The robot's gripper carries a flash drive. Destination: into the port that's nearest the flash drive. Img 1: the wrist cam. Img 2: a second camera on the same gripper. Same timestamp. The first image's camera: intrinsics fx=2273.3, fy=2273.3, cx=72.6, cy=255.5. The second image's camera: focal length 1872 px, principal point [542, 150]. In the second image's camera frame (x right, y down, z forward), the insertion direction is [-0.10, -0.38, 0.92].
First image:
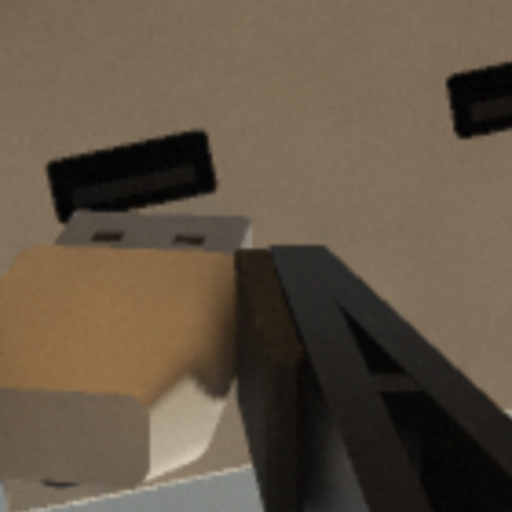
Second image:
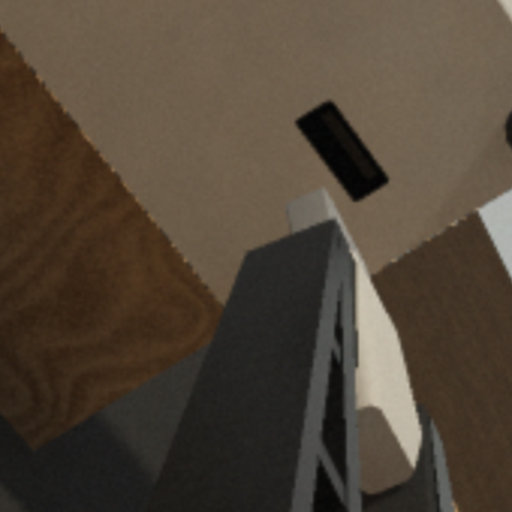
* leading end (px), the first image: [164, 245]
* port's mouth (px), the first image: [131, 177]
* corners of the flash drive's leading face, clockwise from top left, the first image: [75, 209], [253, 215], [253, 280], [76, 273]
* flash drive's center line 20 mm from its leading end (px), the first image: [106, 347]
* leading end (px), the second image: [326, 236]
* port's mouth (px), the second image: [342, 151]
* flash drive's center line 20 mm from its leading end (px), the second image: [351, 355]
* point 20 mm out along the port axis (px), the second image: [342, 222]
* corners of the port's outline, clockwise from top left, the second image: [293, 121], [330, 97], [391, 181], [354, 204]
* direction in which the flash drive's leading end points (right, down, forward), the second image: [-0.21, -0.54, 0.82]
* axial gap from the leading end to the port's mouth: 25.2 mm
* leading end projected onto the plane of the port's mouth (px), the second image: [328, 145]
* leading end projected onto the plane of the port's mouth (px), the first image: [148, 161]

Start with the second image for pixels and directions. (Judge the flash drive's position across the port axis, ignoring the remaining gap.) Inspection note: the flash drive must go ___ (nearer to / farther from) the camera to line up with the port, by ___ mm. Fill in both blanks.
Farther from, 0.7 mm

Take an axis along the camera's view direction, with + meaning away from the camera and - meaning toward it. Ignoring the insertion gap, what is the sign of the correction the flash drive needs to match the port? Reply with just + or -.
+

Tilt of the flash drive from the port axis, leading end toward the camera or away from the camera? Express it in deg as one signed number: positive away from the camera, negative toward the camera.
-10

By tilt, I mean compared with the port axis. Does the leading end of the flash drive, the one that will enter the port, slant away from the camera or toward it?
toward

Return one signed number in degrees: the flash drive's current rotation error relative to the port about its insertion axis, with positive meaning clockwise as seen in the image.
11

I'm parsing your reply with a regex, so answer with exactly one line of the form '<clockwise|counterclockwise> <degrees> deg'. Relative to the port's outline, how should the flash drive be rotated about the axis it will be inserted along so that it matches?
counterclockwise 11 deg

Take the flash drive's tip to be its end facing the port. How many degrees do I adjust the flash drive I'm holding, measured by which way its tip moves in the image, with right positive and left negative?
7°

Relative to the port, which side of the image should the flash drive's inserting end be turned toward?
Right

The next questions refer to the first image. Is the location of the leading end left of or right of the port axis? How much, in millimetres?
right, 1.3 mm

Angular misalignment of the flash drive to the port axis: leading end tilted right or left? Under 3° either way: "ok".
right
